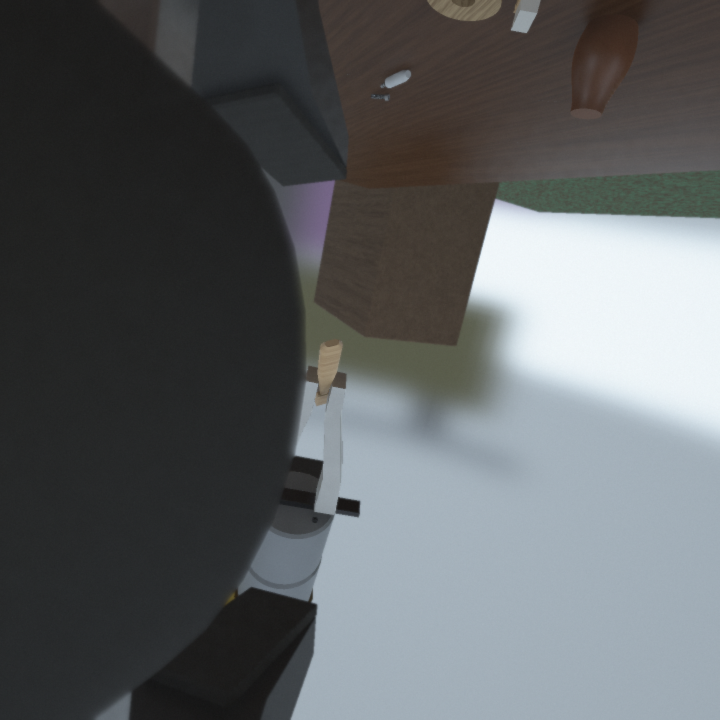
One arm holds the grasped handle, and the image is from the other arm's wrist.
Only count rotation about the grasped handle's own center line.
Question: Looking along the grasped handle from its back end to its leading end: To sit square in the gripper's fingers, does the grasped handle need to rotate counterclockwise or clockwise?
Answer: Counterclockwise
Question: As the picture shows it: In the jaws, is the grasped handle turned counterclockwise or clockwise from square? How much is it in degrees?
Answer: Counterclockwise, 27°
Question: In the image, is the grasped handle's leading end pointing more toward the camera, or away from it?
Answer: Toward
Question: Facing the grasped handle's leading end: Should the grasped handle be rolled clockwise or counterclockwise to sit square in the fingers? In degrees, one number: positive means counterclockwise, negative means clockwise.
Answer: -27
